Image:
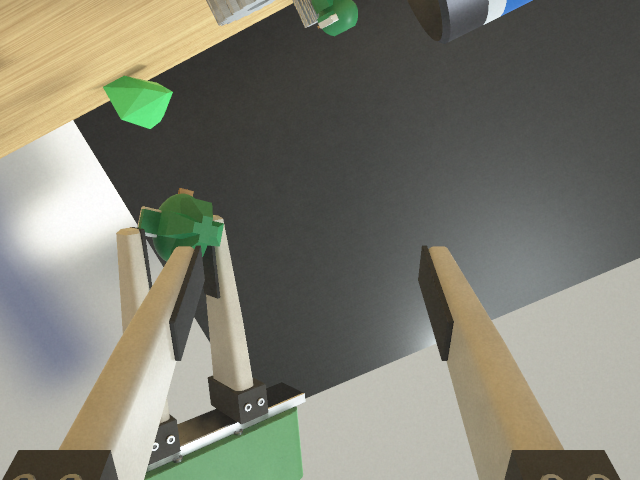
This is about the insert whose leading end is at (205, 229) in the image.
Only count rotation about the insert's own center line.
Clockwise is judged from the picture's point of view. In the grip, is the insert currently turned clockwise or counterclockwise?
Clockwise

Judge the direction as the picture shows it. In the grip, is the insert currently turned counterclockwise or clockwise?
Clockwise
